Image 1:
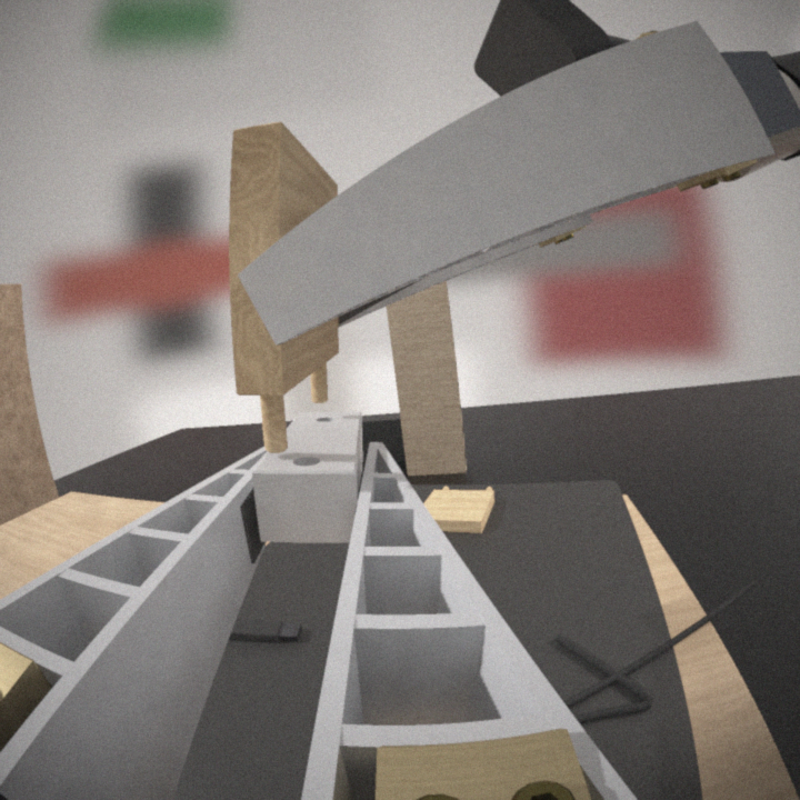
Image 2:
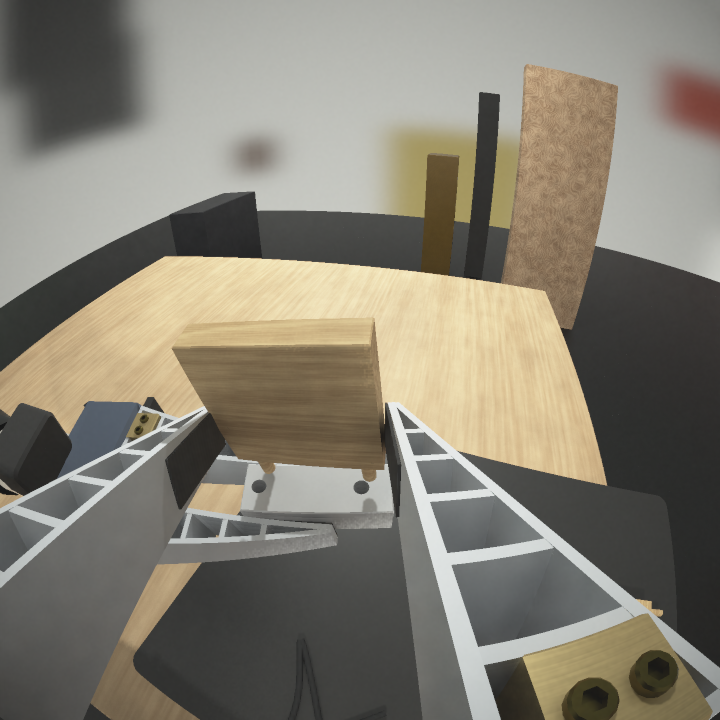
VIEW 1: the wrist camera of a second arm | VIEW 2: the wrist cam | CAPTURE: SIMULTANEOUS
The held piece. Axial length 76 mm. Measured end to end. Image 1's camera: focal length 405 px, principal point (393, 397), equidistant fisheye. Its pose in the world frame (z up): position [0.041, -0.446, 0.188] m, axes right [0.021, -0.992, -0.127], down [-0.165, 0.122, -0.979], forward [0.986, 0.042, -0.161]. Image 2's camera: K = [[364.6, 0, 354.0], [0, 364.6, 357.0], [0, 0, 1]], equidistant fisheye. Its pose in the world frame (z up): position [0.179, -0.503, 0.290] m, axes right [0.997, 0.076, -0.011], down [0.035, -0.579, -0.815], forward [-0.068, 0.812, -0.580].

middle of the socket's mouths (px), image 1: (317, 436)
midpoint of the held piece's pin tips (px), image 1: (301, 421)
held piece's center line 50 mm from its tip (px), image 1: (295, 248)
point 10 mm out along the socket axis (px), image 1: (316, 402)
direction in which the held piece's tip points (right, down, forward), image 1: [0.00, 0.97, 0.26]
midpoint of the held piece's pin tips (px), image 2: (317, 473)
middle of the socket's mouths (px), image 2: (309, 487)
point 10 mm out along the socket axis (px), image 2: (305, 476)
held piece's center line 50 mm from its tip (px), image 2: (287, 395)
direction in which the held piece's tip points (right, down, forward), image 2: [0.12, 0.73, 0.67]
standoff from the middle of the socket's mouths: 3.5 mm
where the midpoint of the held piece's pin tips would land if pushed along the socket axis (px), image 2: (318, 477)
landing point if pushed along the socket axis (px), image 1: (302, 433)
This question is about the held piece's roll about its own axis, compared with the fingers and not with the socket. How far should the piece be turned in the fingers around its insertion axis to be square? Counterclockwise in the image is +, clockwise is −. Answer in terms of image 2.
8°
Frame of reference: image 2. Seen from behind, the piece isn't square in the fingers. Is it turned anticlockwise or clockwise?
clockwise
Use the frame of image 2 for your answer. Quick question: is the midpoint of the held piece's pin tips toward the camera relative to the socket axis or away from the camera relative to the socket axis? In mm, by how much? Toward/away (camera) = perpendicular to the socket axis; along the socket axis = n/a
away, 3.9 mm
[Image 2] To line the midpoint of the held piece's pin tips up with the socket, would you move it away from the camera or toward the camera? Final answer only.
toward
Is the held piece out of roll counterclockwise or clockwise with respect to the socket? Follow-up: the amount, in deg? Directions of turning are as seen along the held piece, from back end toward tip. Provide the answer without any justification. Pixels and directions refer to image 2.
clockwise, 8°
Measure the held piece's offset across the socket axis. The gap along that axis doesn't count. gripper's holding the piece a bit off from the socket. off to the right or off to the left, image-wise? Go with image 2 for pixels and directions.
to the right
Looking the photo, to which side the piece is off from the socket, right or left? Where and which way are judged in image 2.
Right
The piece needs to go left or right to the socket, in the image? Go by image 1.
Right
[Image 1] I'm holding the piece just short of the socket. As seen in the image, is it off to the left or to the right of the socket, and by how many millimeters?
To the left, 4.4 mm
